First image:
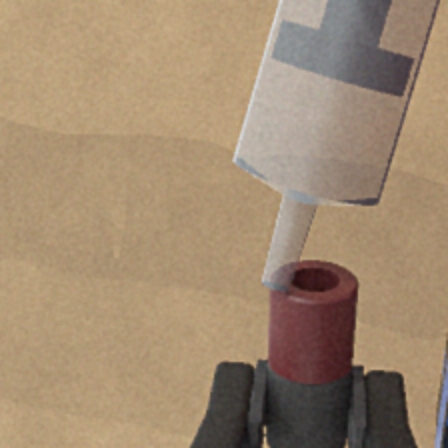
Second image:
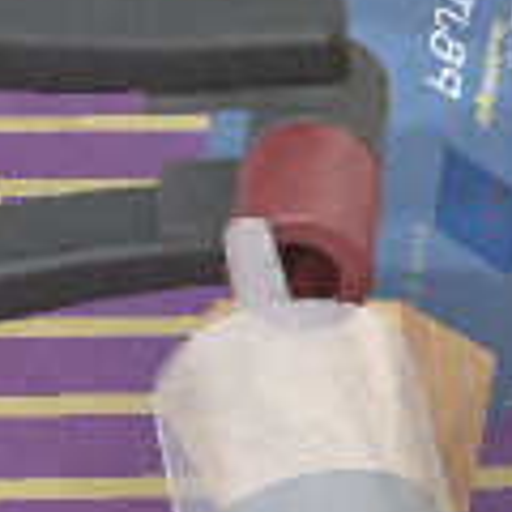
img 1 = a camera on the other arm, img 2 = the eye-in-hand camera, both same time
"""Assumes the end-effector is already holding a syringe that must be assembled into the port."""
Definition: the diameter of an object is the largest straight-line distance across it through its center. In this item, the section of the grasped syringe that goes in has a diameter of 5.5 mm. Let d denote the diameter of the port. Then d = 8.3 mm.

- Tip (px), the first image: [275, 286]
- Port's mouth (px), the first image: [314, 279]
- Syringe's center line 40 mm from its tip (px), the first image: [347, 41]
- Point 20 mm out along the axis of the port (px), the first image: [320, 165]
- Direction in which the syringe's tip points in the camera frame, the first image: [-0.29, 0.95, 0.09]
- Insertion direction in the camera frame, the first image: [-0.06, 0.93, 0.35]
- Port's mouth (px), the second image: [298, 277]
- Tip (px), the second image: [246, 232]
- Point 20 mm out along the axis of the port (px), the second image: [281, 418]
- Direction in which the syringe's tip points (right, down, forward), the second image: [-0.22, -0.76, 0.61]
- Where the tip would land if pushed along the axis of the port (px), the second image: [247, 226]
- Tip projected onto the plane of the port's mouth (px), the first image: [275, 291]
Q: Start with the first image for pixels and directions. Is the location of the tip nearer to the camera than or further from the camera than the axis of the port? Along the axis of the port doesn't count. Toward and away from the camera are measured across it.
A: Nearer
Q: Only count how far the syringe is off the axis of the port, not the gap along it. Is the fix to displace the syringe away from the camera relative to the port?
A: Yes
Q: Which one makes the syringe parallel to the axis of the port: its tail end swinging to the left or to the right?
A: Left
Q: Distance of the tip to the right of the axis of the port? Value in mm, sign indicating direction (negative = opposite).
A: -6.2
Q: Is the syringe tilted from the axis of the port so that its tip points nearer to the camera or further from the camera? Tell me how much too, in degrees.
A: Nearer, 15°
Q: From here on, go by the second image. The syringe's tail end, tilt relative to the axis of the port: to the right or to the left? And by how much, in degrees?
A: Right, 17°
